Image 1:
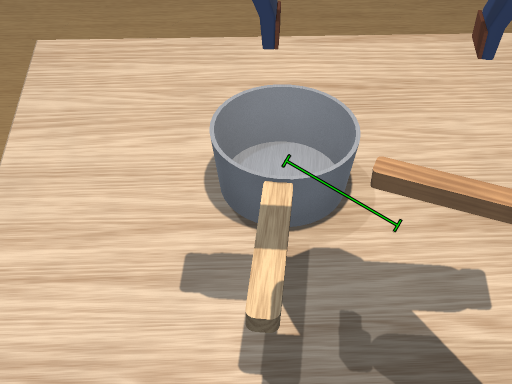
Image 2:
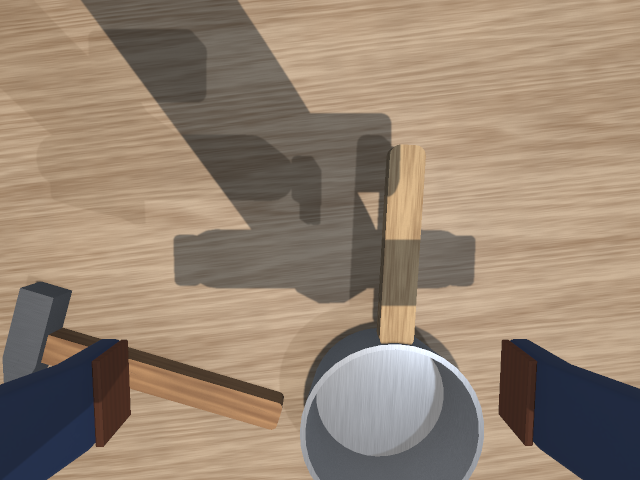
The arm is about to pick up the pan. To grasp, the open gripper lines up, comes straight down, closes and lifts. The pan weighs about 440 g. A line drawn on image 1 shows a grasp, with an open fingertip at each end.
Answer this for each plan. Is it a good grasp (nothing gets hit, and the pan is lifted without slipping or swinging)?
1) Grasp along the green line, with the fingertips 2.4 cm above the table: Yes
